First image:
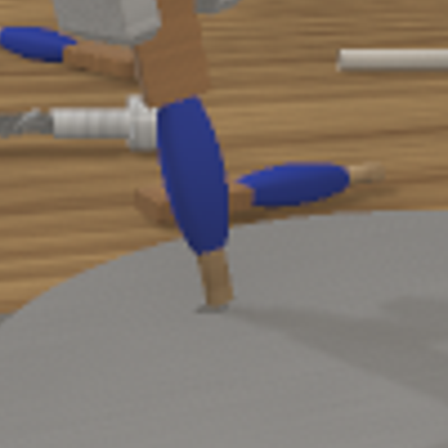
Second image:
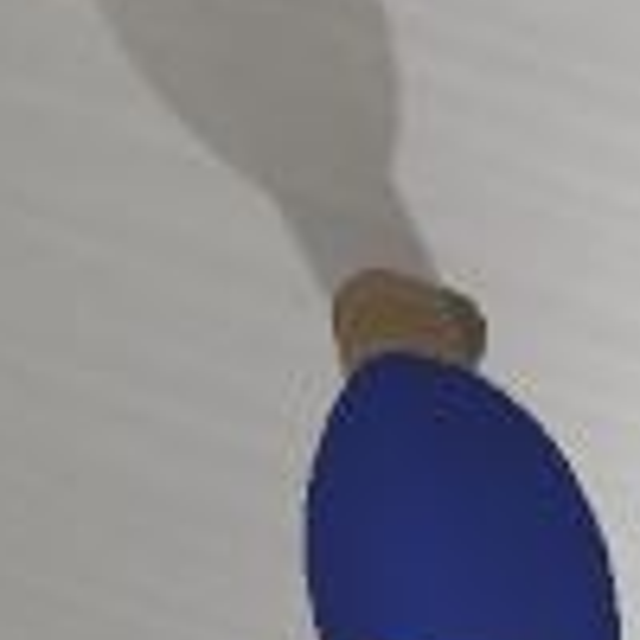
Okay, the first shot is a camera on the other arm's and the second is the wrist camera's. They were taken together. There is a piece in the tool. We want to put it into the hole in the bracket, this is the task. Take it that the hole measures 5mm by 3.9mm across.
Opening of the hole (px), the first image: [211, 309]
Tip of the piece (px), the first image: [220, 300]
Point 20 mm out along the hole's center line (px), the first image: [204, 182]
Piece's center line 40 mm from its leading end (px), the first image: [167, 47]
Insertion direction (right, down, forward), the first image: [0.04, 0.88, 0.47]
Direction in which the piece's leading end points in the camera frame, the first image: [0.17, 0.84, 0.51]
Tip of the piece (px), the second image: [391, 313]
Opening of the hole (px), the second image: [418, 332]
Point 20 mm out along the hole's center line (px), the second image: [392, 551]
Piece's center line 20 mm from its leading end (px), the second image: [453, 558]
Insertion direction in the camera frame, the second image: [0.11, -0.38, 0.92]
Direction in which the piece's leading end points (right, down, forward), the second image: [-0.03, -0.42, 0.90]
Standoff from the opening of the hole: 1.5 mm
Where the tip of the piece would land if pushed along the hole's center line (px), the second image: [393, 300]
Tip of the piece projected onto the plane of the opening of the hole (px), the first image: [220, 309]
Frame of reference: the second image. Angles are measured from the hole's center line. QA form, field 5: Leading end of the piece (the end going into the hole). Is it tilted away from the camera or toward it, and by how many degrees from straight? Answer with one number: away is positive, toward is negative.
-2°
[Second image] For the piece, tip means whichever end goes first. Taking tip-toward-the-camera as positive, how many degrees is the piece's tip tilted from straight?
2 degrees
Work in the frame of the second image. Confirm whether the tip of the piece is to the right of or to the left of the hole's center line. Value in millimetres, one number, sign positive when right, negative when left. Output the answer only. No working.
-1.1
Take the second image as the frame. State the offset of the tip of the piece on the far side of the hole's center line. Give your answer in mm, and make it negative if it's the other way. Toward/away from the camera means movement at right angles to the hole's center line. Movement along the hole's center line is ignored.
-1.1
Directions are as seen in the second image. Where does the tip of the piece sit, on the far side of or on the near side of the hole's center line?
Near side
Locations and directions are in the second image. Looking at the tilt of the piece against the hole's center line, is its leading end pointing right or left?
Left
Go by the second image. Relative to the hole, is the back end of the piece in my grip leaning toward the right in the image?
Yes
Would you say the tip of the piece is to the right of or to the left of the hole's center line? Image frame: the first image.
Right
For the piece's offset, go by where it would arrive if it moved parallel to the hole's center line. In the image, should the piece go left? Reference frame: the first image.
Yes
